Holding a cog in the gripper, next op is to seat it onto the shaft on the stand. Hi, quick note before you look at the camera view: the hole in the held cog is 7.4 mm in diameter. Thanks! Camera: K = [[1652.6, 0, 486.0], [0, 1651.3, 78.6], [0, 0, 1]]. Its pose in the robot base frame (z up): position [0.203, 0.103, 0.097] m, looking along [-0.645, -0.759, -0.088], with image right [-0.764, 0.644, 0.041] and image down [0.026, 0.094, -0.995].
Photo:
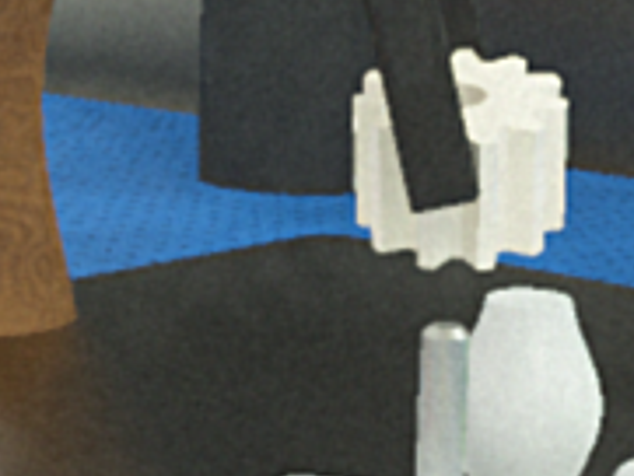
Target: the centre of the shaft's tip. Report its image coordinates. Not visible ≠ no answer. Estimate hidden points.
(446, 325)
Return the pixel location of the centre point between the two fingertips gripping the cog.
(465, 182)
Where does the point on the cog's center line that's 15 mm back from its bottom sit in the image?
(460, 117)
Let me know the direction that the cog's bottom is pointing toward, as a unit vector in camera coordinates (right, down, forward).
[-0.01, 0.90, 0.43]
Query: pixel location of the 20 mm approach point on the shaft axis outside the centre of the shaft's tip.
(452, 183)
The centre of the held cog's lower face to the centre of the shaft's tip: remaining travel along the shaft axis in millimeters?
15.9 mm
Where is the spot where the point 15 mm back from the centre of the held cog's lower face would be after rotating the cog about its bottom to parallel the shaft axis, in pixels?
(464, 106)
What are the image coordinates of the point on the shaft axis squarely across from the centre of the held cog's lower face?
(451, 212)
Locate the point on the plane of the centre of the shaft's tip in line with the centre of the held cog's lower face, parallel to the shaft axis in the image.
(455, 329)
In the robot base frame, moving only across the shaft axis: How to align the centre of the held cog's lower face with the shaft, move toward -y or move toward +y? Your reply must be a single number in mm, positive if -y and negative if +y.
2.6
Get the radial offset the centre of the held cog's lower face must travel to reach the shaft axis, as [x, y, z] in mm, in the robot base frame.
[-0.5, -2.6, 0.0]
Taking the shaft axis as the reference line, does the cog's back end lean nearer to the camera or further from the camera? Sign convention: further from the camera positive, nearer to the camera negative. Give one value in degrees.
-20.6
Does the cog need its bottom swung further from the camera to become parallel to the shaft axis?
no
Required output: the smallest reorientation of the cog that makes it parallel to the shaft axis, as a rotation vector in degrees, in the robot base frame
[15, -15, 0]
